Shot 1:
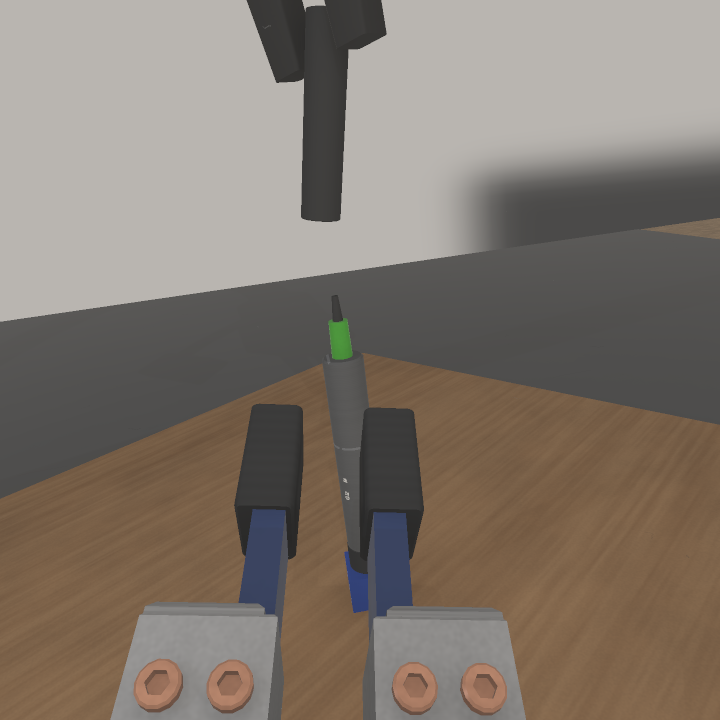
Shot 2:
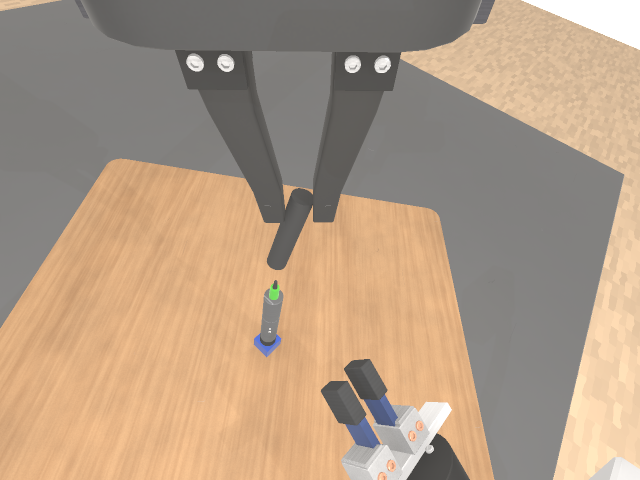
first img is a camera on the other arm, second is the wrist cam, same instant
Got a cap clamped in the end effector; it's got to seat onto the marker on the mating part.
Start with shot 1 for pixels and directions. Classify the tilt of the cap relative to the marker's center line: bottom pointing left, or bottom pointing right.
left
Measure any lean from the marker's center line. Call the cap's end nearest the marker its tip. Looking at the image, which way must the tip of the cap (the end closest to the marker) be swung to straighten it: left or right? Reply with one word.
right
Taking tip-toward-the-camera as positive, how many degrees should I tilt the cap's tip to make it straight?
4 degrees
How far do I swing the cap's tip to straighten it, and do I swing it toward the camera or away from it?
4°, toward the camera
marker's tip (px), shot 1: (334, 295)
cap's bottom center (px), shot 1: (320, 218)
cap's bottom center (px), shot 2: (276, 262)
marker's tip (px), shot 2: (275, 281)
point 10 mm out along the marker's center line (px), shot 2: (276, 272)
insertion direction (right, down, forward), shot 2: [-0.17, 0.59, 0.79]
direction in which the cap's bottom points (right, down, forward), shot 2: [-0.33, 0.63, 0.71]
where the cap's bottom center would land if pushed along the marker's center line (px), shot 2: (273, 282)
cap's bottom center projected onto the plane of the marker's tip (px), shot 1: (330, 296)
